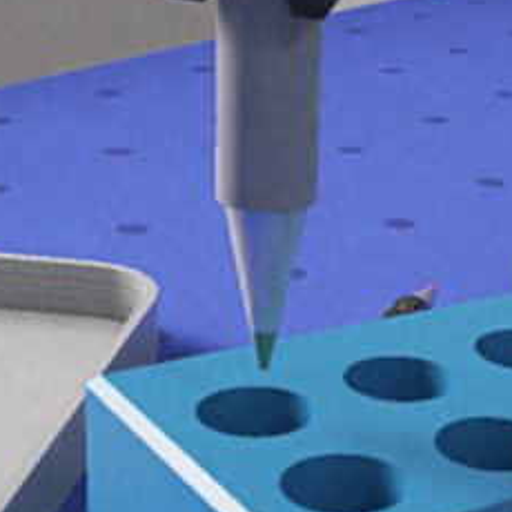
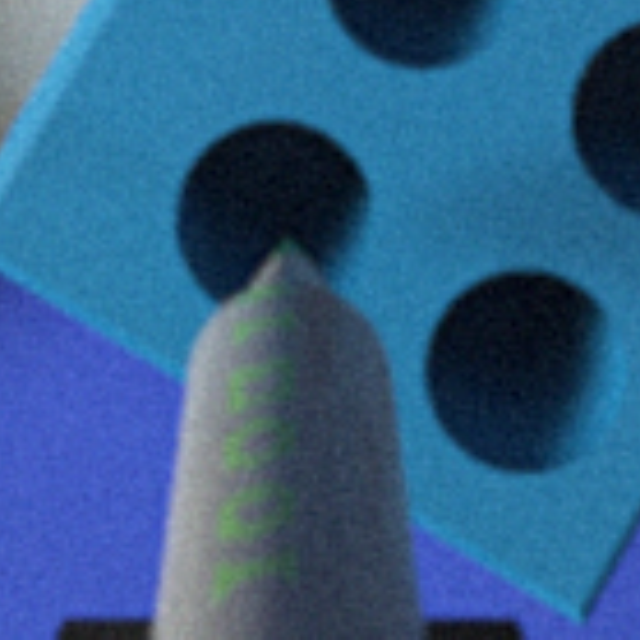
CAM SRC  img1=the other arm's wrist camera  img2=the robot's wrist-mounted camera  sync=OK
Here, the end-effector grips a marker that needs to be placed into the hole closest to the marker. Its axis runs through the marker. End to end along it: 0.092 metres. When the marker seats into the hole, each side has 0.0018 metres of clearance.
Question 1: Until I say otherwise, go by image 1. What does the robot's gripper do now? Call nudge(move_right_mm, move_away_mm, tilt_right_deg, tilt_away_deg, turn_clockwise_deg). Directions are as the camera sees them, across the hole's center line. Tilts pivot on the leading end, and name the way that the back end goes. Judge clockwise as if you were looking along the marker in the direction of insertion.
nudge(-1.1, 0.7, 0, 0, 0)
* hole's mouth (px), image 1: [255, 411]
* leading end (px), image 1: [263, 368]
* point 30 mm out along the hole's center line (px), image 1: [258, 217]
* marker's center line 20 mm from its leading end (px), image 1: [266, 238]
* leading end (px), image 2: [290, 250]
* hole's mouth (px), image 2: [275, 220]
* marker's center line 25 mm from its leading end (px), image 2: [290, 379]
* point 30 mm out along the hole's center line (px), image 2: [271, 365]
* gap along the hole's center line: 7.2 mm
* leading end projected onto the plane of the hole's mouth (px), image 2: [290, 221]
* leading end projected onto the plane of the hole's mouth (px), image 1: [262, 413]
